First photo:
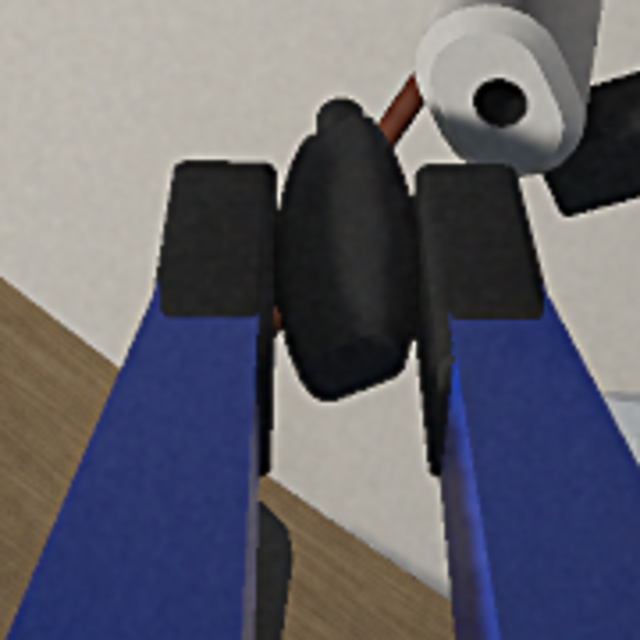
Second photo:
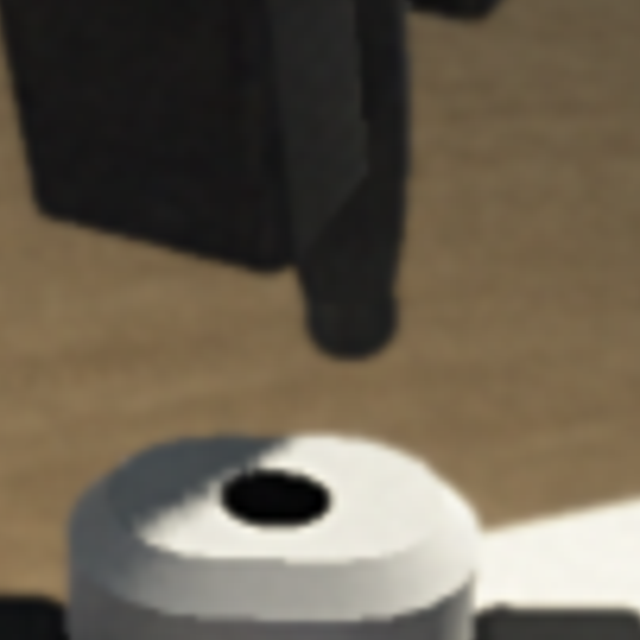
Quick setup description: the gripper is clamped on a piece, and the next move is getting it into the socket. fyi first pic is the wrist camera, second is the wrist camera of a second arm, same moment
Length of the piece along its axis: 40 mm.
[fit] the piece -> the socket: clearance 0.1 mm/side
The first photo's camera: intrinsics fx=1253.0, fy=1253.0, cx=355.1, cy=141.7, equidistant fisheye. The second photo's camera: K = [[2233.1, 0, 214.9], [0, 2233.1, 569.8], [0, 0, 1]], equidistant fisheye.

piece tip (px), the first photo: (341, 115)
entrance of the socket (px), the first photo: (500, 103)
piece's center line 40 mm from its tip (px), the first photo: (351, 365)
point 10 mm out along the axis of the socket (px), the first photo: (486, 152)
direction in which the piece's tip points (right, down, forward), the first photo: [-0.03, -0.53, 0.85]
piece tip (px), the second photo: (353, 335)
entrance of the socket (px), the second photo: (275, 498)
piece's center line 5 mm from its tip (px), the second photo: (347, 267)
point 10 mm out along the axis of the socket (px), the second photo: (283, 320)
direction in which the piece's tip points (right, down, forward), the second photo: [0.11, 0.68, 0.72]
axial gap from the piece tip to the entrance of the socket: 0.8 mm
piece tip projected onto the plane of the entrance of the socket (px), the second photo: (352, 347)
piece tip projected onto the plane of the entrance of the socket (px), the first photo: (342, 112)

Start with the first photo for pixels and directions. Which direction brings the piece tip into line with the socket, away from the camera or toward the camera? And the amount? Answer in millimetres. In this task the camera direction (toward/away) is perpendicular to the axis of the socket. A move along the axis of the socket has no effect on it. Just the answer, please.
toward, 8.3 mm

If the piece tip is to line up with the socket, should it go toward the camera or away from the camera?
toward

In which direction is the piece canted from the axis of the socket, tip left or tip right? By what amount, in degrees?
left, 14.8°

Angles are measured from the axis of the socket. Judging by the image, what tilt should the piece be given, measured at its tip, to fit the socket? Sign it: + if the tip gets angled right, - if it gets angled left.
14.8°

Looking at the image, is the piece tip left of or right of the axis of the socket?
left

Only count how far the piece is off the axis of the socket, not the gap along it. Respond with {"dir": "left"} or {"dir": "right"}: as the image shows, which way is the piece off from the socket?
{"dir": "left"}
